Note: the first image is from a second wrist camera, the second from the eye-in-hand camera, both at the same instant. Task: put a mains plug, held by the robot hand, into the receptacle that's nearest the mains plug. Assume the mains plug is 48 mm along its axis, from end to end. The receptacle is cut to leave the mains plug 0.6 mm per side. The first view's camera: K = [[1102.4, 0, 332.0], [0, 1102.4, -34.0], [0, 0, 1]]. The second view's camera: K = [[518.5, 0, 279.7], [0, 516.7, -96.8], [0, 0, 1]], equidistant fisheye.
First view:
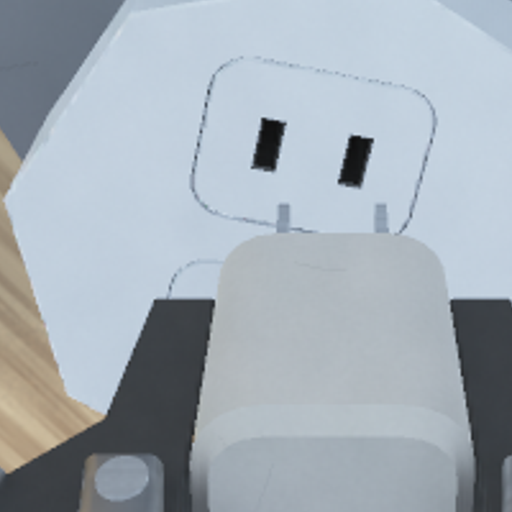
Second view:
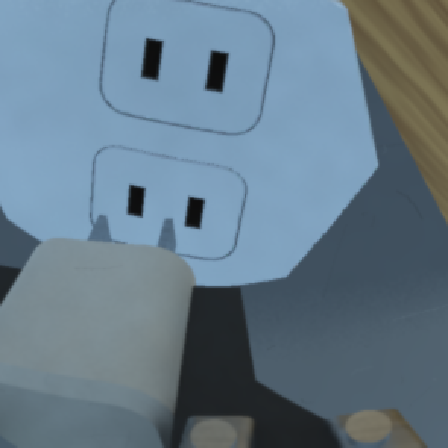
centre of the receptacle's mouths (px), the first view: x=312, y=153
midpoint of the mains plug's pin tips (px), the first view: x=332, y=223
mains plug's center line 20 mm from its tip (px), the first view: x=332, y=319
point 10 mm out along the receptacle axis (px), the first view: x=310, y=190
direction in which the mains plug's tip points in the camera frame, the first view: [0.00, -0.34, 0.94]
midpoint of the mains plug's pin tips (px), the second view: x=138, y=229
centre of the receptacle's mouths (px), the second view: x=165, y=207
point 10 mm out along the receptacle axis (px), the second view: x=157, y=233
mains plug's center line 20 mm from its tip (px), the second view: x=114, y=296
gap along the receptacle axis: 13.0 mm
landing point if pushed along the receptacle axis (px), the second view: x=150, y=195
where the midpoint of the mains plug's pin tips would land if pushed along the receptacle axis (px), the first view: x=332, y=172
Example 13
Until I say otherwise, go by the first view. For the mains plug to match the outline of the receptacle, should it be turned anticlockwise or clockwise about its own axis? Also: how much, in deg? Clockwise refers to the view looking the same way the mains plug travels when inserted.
clockwise, 12°
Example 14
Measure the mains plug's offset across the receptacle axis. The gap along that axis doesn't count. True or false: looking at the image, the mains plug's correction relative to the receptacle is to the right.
False
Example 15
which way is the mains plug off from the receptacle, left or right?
right
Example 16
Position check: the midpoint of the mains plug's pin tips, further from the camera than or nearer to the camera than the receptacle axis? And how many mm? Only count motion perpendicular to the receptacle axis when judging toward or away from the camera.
further, 3.1 mm
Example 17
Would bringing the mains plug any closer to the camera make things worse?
No
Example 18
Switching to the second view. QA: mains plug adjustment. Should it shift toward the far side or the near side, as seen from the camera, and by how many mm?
Far side, 1.9 mm
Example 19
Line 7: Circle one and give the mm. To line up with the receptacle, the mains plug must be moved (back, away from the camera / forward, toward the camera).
Back, away from the camera, 1.9 mm
